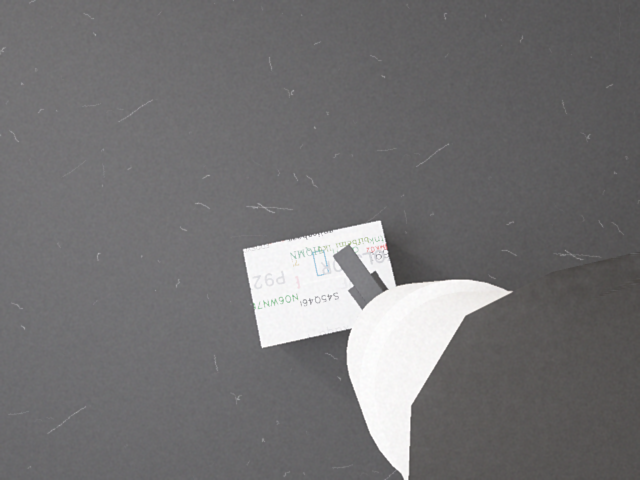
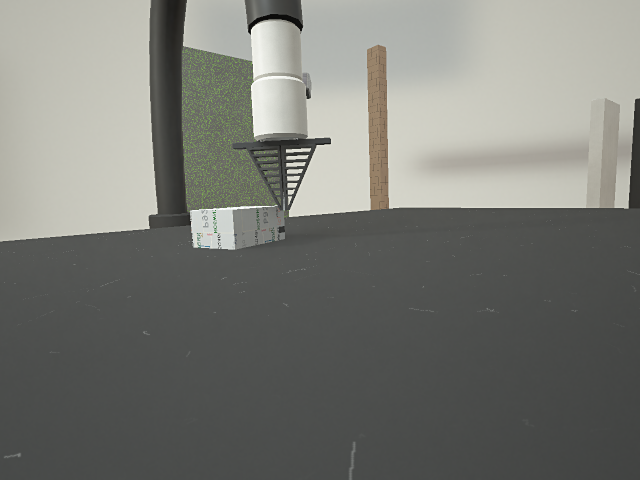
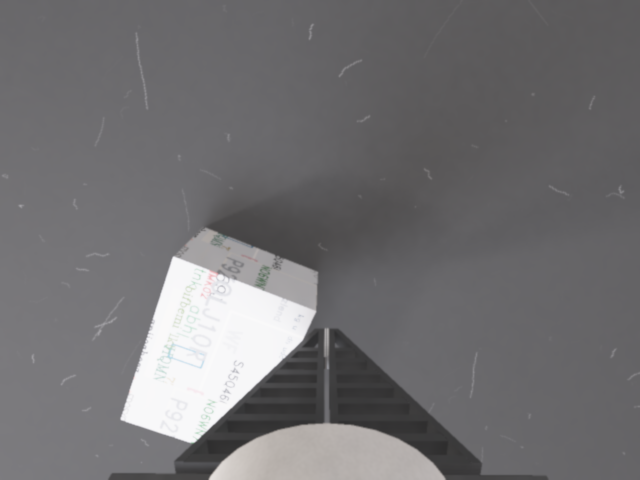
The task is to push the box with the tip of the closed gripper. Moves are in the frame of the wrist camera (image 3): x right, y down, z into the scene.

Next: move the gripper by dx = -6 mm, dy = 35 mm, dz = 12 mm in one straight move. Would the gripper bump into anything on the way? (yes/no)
no

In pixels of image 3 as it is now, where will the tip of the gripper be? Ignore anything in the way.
(312, 408)

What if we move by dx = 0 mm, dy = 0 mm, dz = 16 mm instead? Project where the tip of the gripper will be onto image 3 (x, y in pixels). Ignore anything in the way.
(325, 325)

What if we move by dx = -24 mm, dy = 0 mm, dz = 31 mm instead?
(274, 318)
